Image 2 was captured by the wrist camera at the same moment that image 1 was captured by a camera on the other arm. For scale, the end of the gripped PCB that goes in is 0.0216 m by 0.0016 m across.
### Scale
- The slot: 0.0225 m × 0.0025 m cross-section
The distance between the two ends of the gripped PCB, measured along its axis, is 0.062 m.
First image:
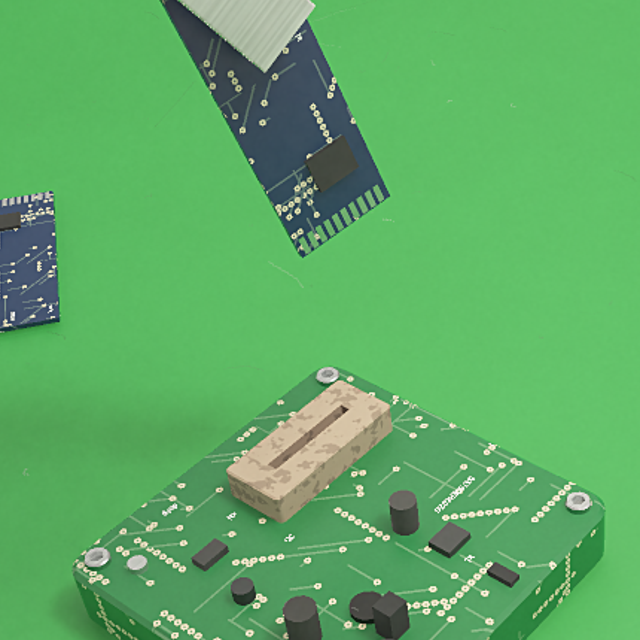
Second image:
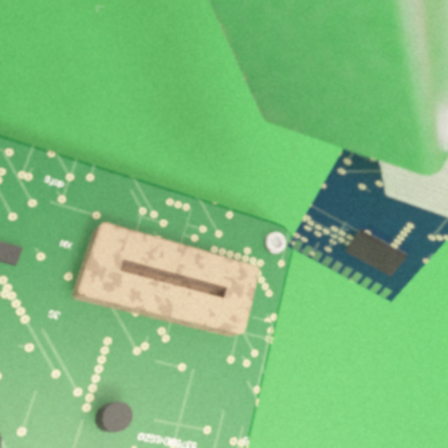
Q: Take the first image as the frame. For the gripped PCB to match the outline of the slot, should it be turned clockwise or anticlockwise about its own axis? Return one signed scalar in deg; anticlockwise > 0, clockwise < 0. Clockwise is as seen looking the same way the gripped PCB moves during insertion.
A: 17.6
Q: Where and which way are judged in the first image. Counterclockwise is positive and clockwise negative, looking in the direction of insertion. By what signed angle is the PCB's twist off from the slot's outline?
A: -17.6°
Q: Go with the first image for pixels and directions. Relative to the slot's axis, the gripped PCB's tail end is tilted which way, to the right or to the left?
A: left
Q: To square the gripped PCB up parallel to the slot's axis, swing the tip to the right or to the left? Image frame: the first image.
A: left
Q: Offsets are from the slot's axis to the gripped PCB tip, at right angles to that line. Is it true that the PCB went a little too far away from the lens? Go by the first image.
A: Yes
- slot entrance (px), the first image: [309, 436]
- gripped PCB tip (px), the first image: [345, 226]
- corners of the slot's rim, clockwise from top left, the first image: [267, 464], [340, 404], [349, 409], [276, 469]
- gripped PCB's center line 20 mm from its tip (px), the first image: [302, 141]
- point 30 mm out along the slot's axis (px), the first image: [288, 322]
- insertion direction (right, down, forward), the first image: [0.05, 0.71, 0.70]
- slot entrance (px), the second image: [175, 279]
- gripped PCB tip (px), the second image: [340, 271]
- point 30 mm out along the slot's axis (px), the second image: [222, 255]
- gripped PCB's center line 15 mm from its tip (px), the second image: [367, 235]
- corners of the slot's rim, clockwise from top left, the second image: [123, 259], [227, 287], [224, 298], [119, 270]
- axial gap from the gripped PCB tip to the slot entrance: 42 mm
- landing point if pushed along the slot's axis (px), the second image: [258, 300]
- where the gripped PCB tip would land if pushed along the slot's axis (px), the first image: [367, 387]
